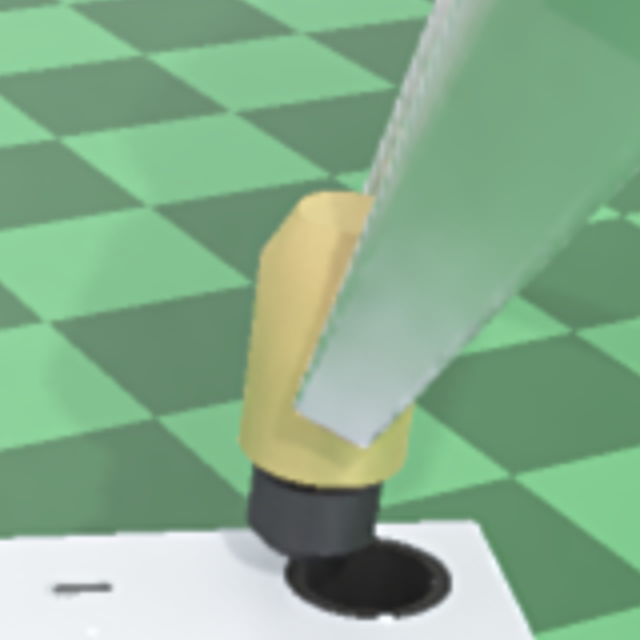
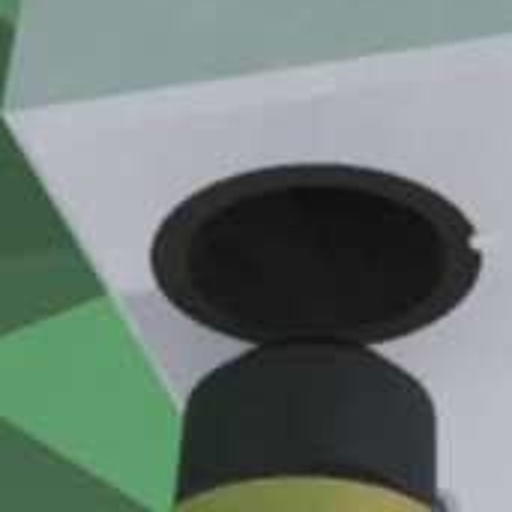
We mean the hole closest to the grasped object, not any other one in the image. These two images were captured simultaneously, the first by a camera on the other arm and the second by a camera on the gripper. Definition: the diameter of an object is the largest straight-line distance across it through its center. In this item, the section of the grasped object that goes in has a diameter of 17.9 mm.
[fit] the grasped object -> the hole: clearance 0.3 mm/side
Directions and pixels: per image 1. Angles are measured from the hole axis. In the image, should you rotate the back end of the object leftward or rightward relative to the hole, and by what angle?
Leftward, 4°
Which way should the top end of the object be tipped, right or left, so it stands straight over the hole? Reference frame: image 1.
It should be tipped left.
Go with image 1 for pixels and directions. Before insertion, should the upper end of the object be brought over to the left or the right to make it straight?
left
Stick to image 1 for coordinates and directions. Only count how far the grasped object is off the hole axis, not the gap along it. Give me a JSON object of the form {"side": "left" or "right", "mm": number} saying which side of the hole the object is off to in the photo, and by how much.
{"side": "left", "mm": 8.6}
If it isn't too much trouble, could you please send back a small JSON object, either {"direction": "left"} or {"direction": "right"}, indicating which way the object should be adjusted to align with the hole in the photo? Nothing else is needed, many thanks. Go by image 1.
{"direction": "right"}
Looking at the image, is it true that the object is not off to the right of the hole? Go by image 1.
Yes
